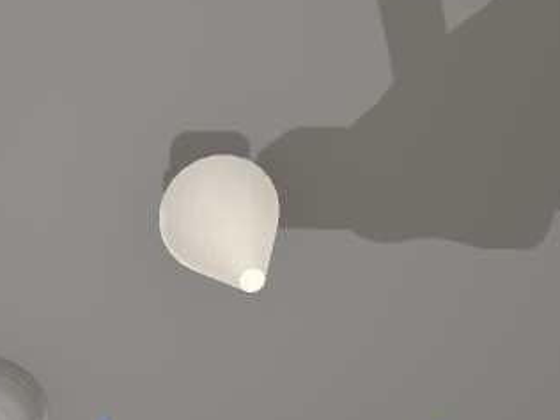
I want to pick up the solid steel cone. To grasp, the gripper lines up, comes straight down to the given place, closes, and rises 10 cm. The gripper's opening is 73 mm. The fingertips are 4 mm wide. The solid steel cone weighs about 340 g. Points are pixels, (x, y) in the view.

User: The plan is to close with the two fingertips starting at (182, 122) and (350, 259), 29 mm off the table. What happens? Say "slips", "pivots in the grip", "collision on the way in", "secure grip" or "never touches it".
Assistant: never touches it
